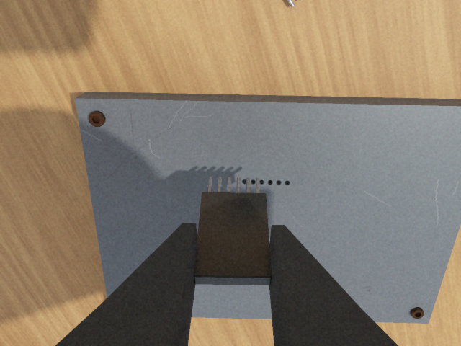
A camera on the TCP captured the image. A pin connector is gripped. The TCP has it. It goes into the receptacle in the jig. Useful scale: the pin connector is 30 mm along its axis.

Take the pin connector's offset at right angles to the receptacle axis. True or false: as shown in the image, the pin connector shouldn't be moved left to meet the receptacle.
True

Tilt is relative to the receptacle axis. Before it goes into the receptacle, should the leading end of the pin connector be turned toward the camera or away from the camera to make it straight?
away

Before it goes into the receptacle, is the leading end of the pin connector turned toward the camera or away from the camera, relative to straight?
toward

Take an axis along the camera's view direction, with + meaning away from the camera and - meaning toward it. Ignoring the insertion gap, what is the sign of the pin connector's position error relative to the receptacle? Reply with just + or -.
-
